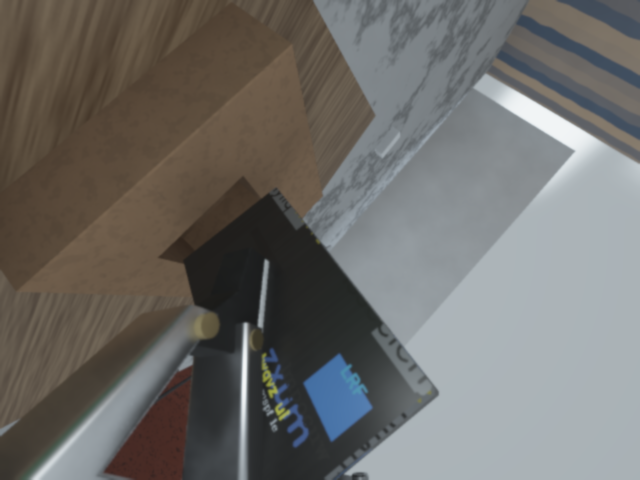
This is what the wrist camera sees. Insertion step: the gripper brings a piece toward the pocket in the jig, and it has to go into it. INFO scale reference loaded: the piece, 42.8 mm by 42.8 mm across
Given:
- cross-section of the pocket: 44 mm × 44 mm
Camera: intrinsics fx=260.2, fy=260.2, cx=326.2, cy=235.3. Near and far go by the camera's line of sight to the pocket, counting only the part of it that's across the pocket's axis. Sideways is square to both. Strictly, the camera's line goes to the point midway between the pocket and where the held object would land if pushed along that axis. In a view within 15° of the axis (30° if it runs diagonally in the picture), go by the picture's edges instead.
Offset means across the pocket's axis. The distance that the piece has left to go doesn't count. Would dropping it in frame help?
Yes

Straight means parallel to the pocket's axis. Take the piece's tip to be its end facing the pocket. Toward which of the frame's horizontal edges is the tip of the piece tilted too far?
Toward the top edge

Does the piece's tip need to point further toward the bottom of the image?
Yes

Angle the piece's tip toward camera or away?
toward

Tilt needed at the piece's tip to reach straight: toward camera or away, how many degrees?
Toward, 23°

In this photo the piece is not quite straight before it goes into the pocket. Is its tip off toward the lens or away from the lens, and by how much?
Away from the lens, 23°

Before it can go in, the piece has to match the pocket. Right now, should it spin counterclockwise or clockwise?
clockwise

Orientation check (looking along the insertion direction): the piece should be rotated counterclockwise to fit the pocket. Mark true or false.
False

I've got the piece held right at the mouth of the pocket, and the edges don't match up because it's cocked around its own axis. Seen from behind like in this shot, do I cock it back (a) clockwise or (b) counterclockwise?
a

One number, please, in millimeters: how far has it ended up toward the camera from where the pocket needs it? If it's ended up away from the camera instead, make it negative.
+6 mm

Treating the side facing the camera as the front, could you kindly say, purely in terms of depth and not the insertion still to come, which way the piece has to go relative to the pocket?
Toward the back
